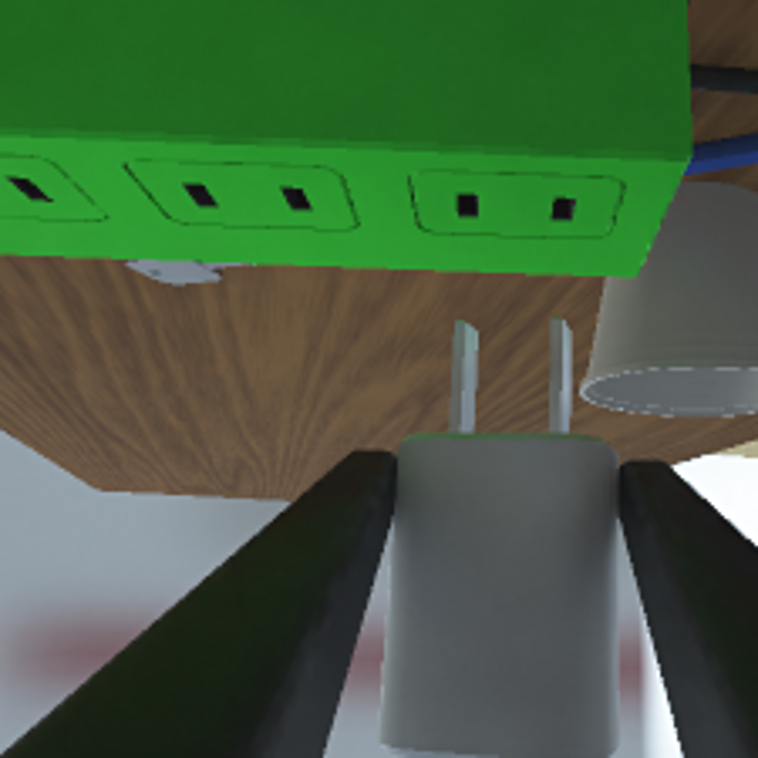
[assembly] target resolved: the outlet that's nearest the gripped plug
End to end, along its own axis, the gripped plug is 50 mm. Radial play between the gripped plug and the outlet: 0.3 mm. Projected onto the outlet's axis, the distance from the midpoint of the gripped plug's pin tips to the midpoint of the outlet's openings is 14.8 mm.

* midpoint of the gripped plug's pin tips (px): (513, 323)
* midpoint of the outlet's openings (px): (515, 207)
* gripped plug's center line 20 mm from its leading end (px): (508, 480)
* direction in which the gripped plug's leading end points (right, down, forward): [0.03, -0.94, 0.34]
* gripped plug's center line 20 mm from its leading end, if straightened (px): (508, 480)
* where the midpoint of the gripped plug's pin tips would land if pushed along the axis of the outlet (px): (517, 218)
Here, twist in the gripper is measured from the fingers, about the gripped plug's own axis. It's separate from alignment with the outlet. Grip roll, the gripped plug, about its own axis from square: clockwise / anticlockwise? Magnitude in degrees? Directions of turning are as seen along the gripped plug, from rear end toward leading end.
14.0 degrees anticlockwise
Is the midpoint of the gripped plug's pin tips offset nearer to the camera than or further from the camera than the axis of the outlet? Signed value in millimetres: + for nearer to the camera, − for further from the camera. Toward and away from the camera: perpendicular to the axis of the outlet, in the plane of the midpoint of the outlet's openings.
-4.0
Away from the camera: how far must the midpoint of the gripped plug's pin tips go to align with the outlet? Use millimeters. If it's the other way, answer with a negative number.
-4.0
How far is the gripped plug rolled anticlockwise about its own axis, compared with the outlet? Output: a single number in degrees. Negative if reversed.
+14.0
